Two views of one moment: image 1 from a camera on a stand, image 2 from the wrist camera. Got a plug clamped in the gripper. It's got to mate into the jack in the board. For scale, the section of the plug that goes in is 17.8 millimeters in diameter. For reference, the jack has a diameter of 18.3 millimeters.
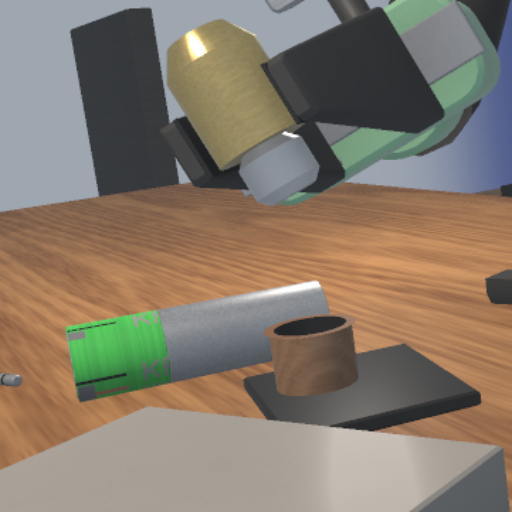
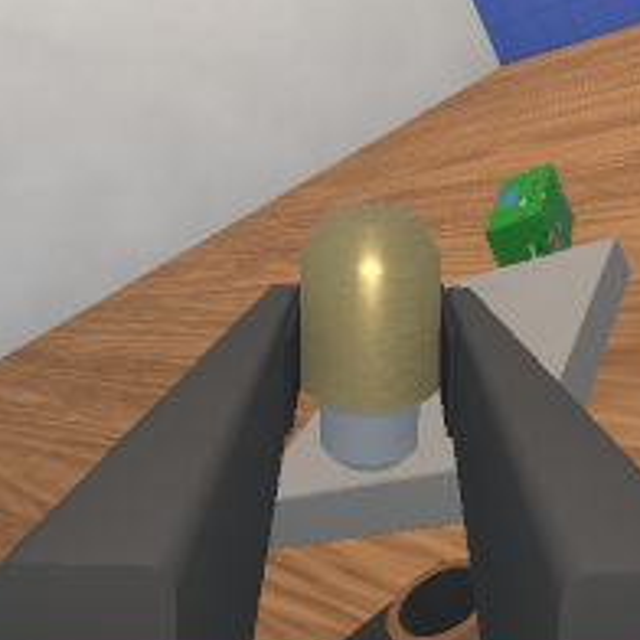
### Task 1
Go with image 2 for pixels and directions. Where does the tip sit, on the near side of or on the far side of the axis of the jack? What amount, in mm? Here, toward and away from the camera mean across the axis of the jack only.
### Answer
Near side, 2.8 mm
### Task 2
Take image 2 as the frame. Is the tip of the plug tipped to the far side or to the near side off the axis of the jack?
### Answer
Far side
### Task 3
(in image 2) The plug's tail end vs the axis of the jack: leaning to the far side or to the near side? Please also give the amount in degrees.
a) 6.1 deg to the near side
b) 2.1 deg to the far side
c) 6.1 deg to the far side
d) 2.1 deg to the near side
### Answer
a
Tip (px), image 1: (294, 193)
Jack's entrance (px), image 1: (310, 325)
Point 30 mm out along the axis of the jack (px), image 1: (293, 209)
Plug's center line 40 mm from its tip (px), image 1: (207, 54)
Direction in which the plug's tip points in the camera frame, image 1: [0.51, 0.85, 0.10]
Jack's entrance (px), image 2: (442, 600)
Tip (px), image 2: (369, 454)
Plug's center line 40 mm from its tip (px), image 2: (371, 240)
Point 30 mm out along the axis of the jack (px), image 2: (376, 464)
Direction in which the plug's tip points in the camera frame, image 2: [-0.01, 0.99, 0.16]
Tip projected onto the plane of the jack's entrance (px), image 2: (444, 609)
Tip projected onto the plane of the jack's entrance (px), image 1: (312, 323)
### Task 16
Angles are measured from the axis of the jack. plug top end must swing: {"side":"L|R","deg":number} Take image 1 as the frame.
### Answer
{"side":"R","deg":23.6}
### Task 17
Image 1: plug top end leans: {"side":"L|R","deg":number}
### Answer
{"side":"L","deg":23.6}
